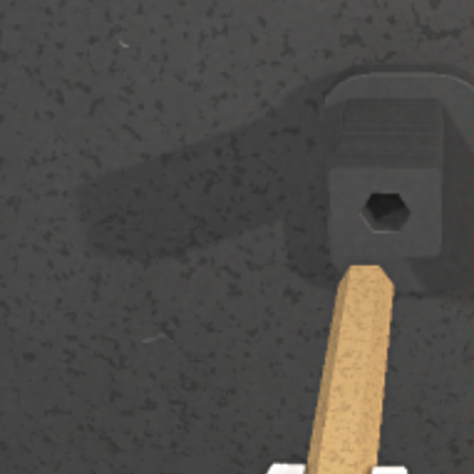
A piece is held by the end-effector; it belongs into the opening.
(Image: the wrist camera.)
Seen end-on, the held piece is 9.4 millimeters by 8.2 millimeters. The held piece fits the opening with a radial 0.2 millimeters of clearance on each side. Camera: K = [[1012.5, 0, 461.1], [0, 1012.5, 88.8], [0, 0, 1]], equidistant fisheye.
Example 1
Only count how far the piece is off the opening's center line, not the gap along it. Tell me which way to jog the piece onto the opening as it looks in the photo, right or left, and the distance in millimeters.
Right, 2 millimeters
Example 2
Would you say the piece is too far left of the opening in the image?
Yes
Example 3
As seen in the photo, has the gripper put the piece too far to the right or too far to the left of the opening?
It has put it too far to the left.
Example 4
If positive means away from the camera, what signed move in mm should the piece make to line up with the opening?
+2 mm
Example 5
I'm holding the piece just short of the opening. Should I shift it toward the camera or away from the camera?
I should shift it away from the camera.
